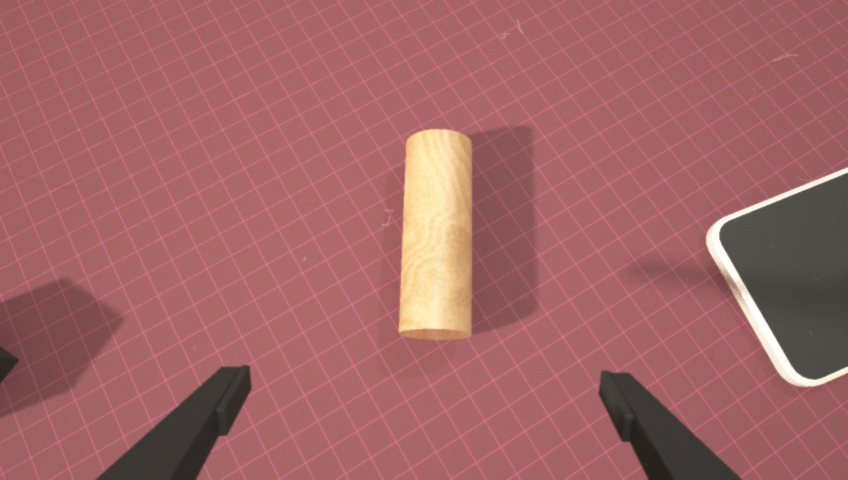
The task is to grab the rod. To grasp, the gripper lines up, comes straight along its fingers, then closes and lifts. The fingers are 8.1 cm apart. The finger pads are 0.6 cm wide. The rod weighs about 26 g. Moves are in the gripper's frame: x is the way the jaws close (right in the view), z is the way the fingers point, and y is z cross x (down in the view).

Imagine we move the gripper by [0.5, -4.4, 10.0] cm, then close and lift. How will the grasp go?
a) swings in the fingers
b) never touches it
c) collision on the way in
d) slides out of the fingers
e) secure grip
b

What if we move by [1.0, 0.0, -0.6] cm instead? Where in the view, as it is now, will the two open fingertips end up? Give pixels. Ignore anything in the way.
[288, 392] and [652, 397]

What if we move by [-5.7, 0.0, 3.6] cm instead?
[91, 309] and [369, 313]

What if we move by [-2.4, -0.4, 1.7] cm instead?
[176, 326] and [490, 330]
